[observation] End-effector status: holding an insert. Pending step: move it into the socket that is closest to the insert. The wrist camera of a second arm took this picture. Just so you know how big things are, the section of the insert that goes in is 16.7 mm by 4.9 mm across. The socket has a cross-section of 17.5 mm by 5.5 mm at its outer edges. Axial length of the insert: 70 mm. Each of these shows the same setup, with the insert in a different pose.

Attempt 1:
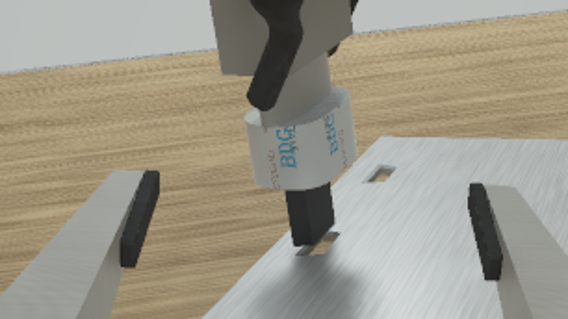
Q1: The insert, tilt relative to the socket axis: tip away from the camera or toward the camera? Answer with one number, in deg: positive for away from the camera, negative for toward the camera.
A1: 5
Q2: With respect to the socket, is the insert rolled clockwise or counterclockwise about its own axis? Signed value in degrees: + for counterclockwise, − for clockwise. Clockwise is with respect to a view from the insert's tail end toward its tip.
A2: -9

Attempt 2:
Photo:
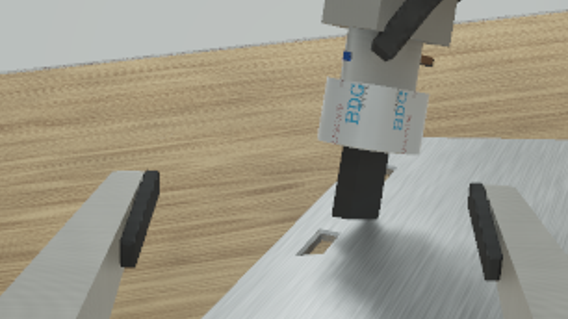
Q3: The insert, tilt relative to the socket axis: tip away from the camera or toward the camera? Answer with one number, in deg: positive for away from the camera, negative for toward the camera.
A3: -13
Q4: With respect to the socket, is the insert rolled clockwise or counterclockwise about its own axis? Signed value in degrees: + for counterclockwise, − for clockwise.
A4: -21

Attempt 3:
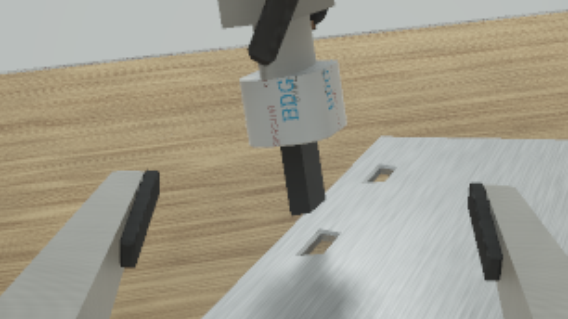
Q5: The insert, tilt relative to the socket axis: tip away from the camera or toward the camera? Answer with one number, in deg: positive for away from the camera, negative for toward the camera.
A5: -5
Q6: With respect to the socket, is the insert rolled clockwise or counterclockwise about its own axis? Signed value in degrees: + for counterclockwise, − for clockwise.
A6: 2

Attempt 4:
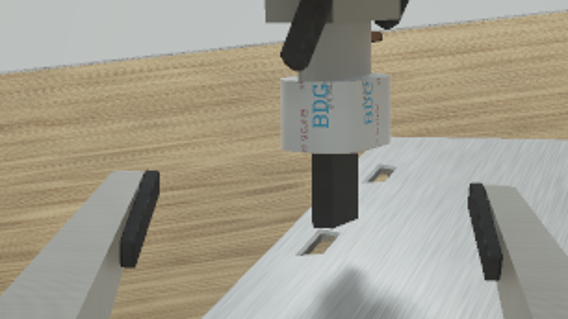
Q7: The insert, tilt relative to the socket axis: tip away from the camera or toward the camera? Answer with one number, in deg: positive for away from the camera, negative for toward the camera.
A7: -8
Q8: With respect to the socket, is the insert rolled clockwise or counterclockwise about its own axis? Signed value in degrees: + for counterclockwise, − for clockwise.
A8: -11
